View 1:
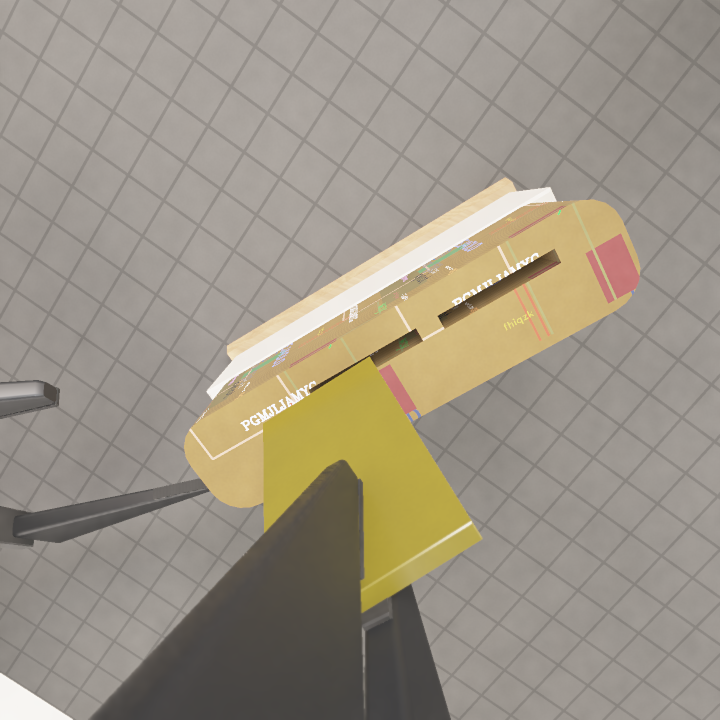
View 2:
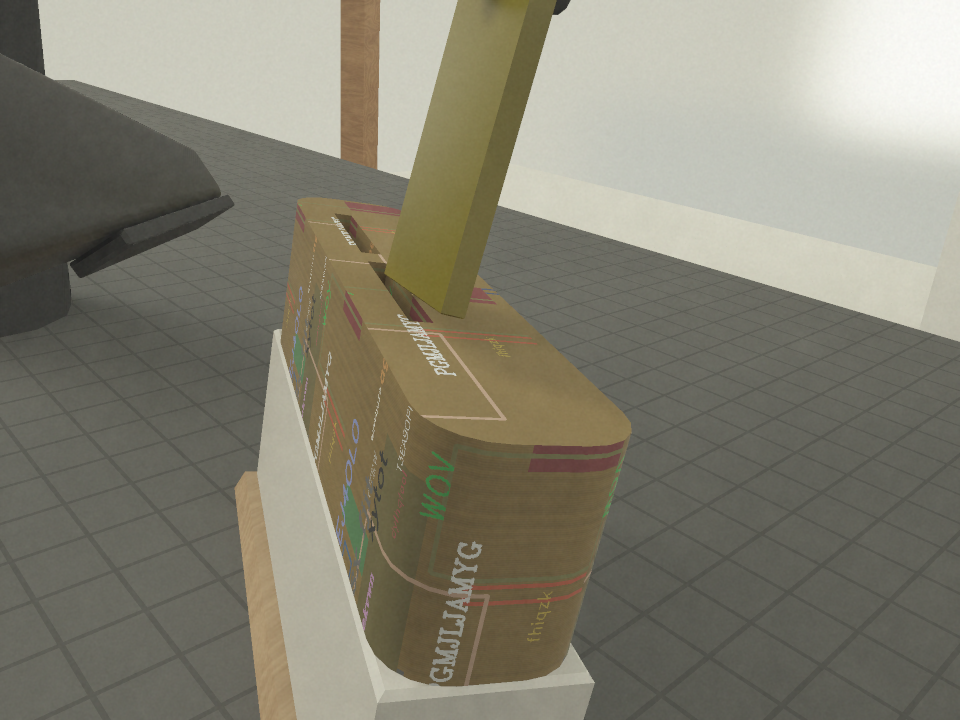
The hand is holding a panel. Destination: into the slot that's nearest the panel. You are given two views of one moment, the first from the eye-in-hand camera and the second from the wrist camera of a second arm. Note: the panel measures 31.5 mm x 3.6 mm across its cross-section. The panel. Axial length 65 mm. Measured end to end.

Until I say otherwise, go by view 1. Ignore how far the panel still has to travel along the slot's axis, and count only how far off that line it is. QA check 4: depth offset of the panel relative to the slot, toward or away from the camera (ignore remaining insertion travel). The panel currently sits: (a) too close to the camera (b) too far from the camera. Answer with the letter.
b
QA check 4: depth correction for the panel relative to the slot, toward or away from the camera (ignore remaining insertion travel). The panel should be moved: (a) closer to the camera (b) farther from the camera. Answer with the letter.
a
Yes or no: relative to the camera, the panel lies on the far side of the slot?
Yes
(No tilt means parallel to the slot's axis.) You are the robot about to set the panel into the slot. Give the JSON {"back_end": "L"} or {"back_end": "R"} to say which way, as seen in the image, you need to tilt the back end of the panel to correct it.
{"back_end": "L"}
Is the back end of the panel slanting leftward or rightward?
It slants rightward.
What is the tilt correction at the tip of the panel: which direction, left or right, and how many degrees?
Right, 11°
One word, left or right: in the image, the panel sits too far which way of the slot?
left
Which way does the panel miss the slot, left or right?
left
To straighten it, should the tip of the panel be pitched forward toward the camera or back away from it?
The tip should be pitched back away from the camera.
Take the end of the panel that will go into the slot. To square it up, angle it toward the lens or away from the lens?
Away from the lens
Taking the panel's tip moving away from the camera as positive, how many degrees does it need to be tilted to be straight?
2°
